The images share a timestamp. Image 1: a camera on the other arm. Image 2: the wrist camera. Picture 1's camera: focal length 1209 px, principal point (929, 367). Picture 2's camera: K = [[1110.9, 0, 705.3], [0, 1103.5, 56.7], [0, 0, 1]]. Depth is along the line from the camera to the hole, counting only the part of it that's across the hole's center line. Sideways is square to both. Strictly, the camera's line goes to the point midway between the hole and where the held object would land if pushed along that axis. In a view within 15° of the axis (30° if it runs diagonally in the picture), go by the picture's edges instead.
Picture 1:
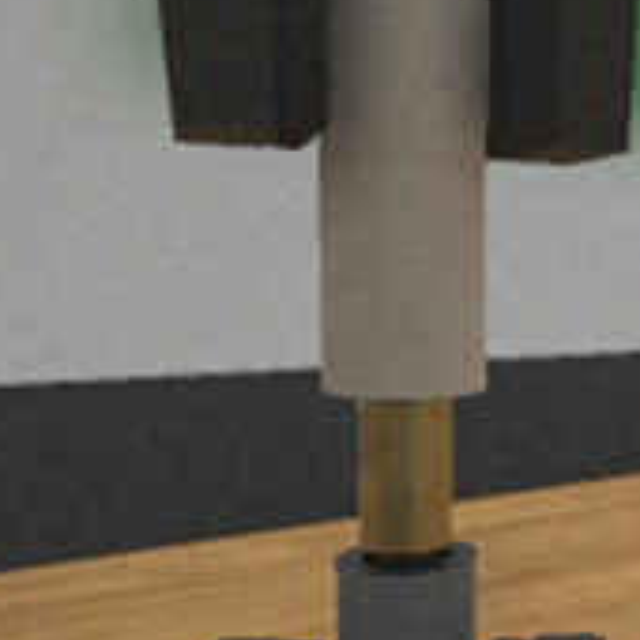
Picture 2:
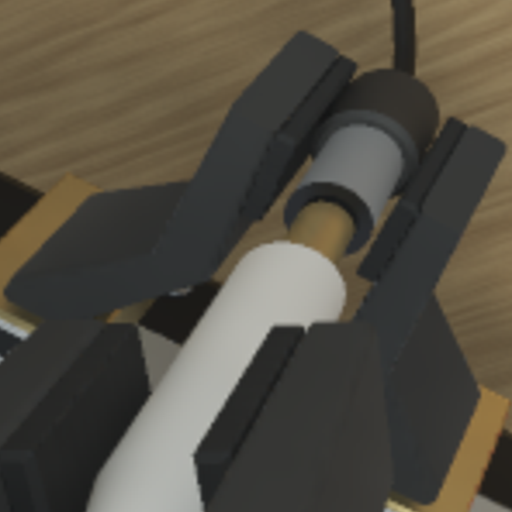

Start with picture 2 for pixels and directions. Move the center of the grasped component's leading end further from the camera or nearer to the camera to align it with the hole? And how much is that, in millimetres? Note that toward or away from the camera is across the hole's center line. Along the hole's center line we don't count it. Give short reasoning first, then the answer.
Picture 2: tip at (327, 221), hole at (328, 220)
Picture 1: tip at (406, 554), hole at (407, 556)
Let g be the gap along the axis, d the offset away from picture 2's camera, and s the offset to the right in picture 2
s ≈ 0.0 mm
In picture 2 it looks 0.2 mm out along the axis: 0.59 g + 0.8 d = 0.2
In picture 1 it looks 0.1 mm out along the axis: 0.96 g - 0.25 d - 0.11 s = 0.1
Solving: g = 0.1 mm, d = 0.1 mm
So: 0.1 mm nearer
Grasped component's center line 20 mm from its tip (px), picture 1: (404, 246)
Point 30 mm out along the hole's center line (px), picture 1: (402, 86)
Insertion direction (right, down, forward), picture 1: [-0.05, 0.99, 0.13]
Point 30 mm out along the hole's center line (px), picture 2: (200, 442)
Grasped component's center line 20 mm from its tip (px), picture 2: (251, 355)
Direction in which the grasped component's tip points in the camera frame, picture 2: [-0.01, -0.40, 0.92]
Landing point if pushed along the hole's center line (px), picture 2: (328, 220)
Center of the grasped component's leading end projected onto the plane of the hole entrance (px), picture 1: (406, 556)
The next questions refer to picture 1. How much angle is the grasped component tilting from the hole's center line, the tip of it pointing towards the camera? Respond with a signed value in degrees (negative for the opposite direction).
0
